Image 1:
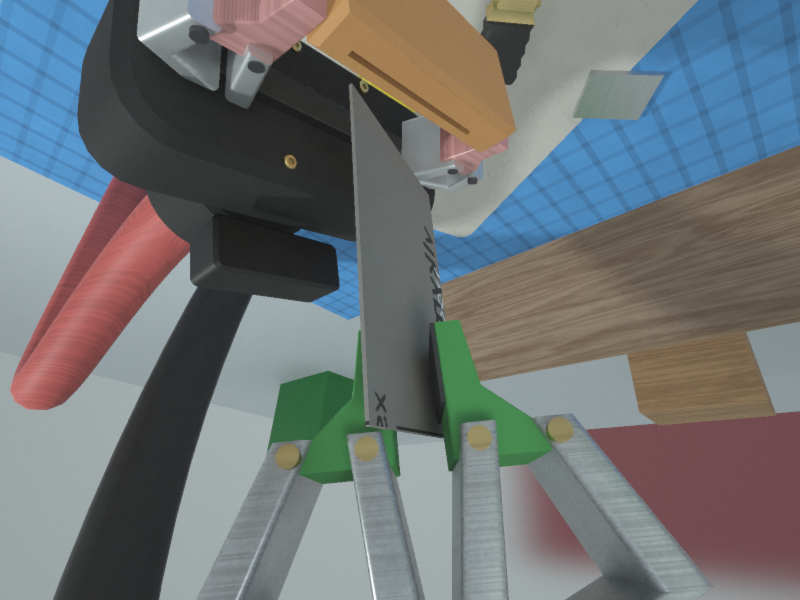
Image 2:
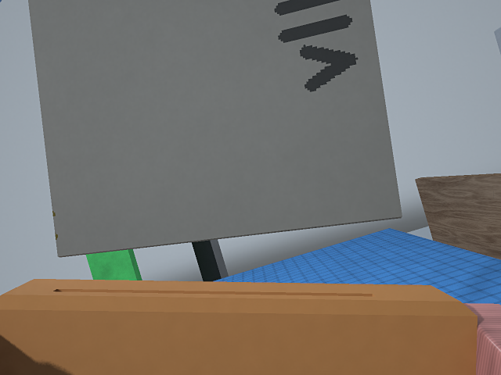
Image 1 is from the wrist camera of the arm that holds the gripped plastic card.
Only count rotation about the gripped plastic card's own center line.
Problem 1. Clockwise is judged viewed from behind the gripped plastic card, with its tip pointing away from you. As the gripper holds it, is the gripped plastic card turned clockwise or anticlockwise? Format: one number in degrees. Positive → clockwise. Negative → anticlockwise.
-23
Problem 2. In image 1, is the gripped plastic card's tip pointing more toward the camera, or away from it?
away
